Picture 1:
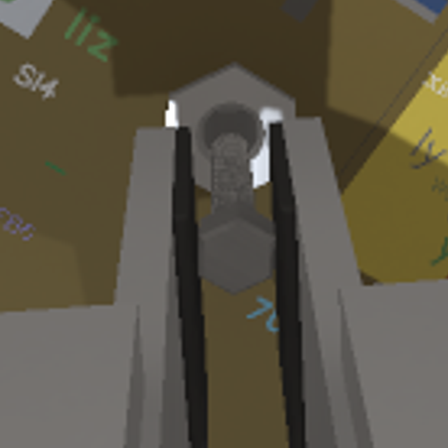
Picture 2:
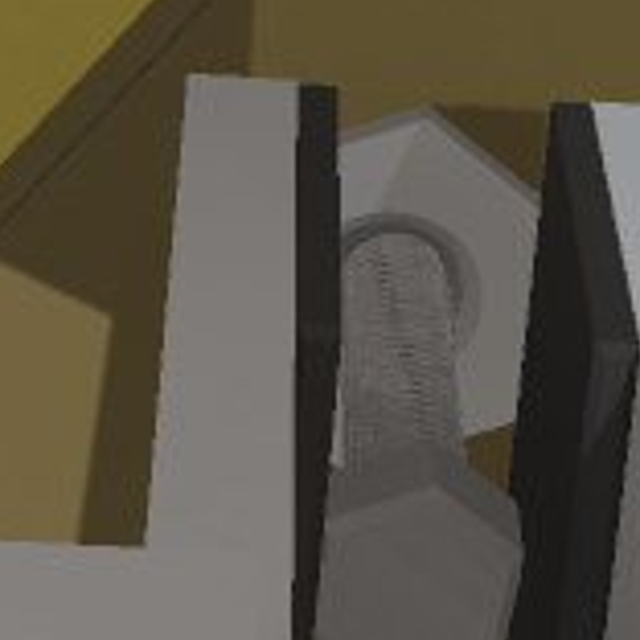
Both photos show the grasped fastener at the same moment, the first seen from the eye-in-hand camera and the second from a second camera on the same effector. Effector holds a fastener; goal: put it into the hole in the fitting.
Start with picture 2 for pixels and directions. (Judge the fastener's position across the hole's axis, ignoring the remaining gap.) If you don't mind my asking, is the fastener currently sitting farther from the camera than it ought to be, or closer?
closer
